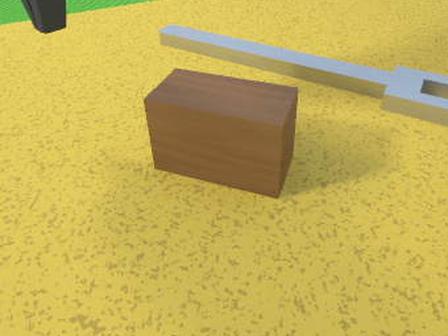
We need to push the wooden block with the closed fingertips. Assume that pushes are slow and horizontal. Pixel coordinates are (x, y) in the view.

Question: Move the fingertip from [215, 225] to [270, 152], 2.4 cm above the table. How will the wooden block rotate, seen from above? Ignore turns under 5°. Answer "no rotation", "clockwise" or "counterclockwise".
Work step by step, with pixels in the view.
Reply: In the view, it goes mostly up.
The center of mass is at [224, 129].
The push's line passes right of the center of mass.
Pushing up, right of the center of mass, turns it counterclockwise.
Answer: counterclockwise
